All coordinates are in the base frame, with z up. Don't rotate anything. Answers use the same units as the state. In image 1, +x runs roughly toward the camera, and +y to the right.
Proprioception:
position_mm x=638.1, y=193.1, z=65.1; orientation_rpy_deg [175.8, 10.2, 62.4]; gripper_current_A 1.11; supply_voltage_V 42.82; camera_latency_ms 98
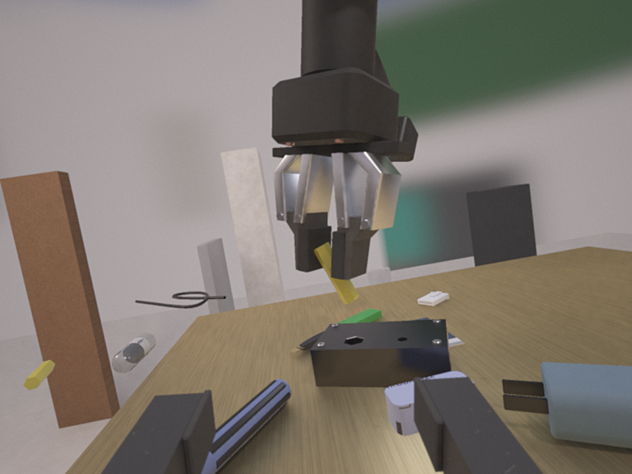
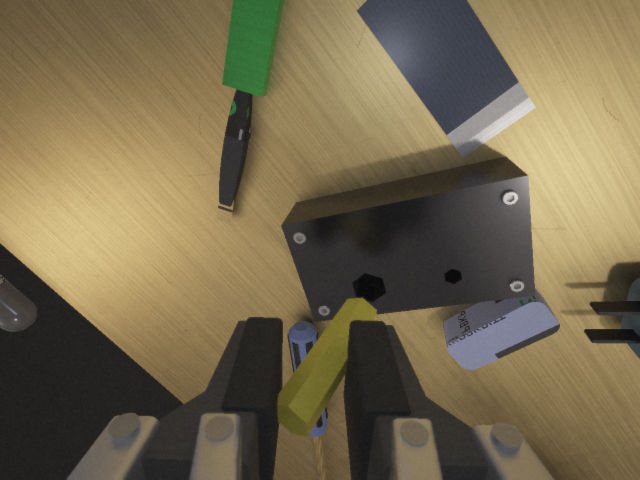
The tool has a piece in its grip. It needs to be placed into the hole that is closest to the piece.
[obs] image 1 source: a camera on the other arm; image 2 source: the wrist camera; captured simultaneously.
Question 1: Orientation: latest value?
[175.8, 10.2, 62.4]

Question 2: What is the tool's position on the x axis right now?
638.1

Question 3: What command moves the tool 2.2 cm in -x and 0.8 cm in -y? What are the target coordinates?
x=616.1, y=185.1, z=65.1
